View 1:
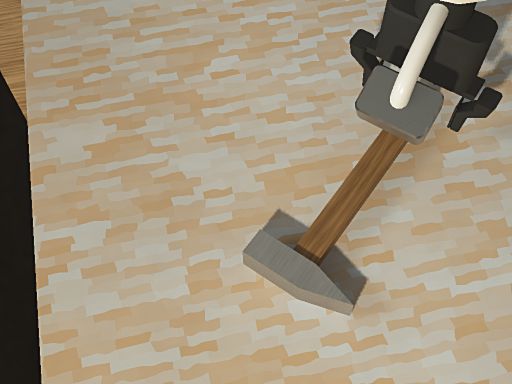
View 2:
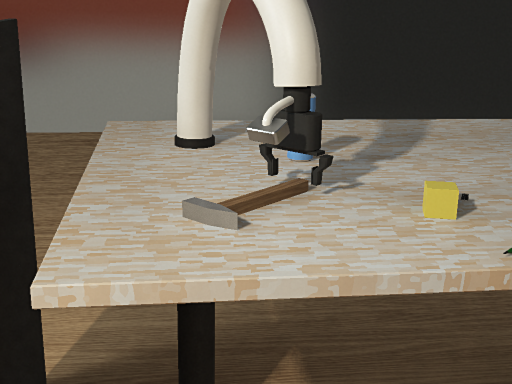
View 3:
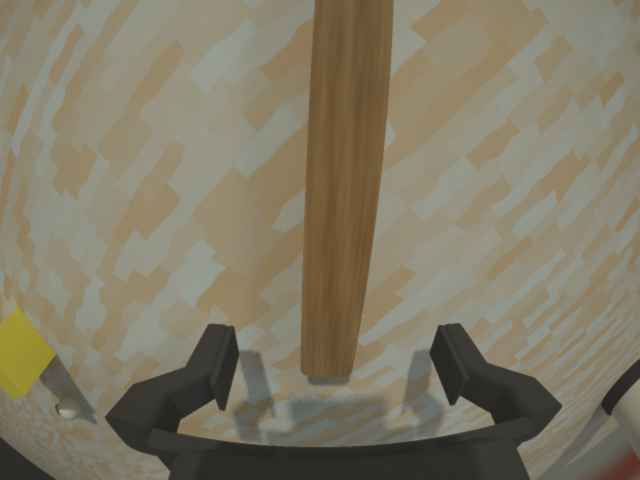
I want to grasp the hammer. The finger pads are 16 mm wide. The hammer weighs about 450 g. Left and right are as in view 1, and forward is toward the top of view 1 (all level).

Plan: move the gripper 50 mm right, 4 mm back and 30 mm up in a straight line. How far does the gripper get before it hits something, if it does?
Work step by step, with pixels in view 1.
Path of the gripper's tip: (412, 103) to (474, 86)
Height above the table: 23 mm to 52 mm
Nothing is in the way.
Answer: All the way
